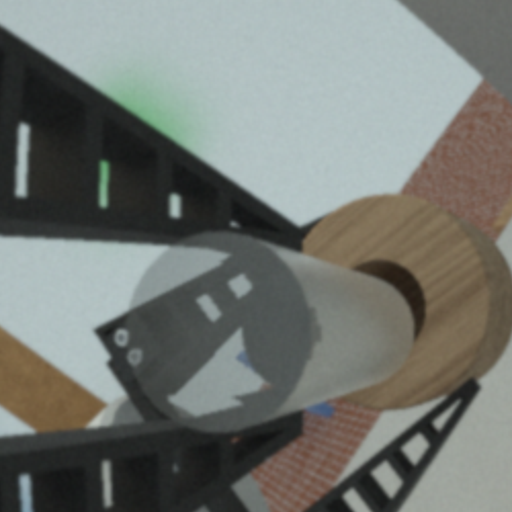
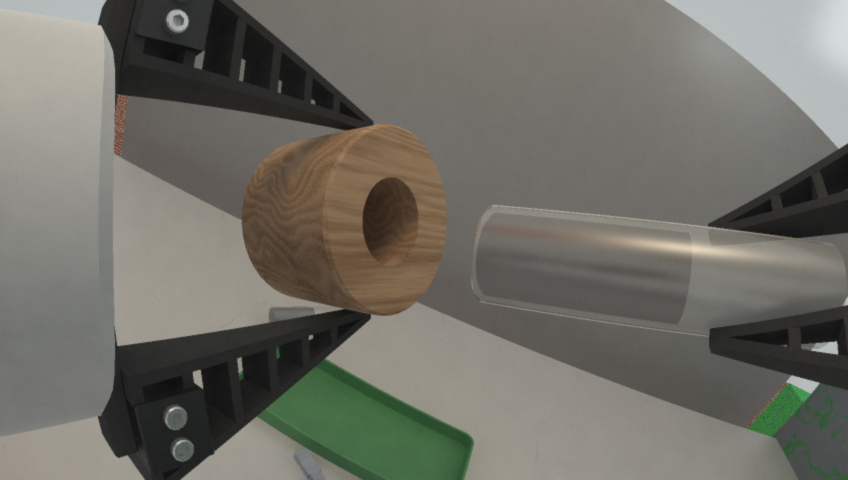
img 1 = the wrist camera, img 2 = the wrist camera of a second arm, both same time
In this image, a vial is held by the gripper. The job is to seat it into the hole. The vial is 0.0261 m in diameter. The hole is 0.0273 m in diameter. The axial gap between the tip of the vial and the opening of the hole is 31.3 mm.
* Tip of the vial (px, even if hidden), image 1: (360,330)
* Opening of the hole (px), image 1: (378,308)
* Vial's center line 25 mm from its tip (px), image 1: (335,331)
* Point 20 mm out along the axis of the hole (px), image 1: (353,308)
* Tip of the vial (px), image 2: (486,253)
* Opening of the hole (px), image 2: (392,221)
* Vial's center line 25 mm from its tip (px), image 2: (579,265)
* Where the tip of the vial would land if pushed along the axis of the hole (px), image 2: (394,248)
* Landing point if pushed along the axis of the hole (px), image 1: (399,329)

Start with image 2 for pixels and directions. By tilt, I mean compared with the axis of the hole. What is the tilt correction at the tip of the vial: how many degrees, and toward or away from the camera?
7° away from the camera

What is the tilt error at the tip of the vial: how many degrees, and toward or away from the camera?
7° toward the camera

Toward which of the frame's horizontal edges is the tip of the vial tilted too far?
Toward the top edge

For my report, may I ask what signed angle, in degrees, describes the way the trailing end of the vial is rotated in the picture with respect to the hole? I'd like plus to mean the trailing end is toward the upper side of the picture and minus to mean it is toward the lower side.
-4°

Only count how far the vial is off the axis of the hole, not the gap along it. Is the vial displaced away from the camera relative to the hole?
Yes

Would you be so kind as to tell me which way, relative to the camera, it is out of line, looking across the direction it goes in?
Away from the camera
